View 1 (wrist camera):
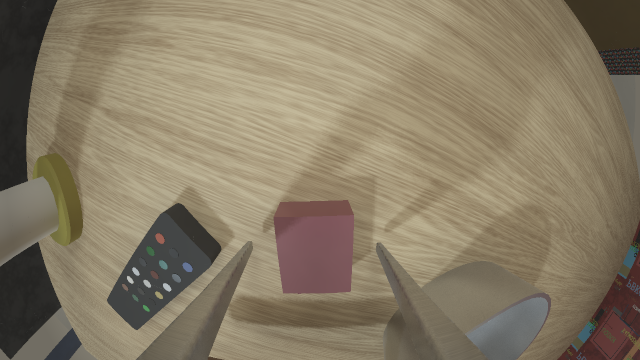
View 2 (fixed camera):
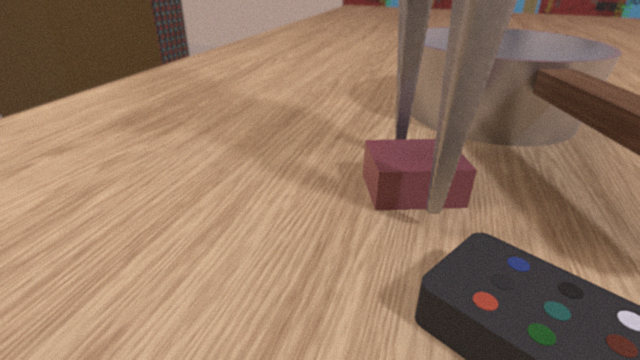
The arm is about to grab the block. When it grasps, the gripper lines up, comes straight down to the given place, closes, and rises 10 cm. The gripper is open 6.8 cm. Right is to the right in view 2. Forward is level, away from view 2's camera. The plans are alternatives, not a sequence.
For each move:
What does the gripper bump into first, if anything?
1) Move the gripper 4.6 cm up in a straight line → Nothing
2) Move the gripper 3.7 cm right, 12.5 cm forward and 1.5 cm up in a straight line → The block
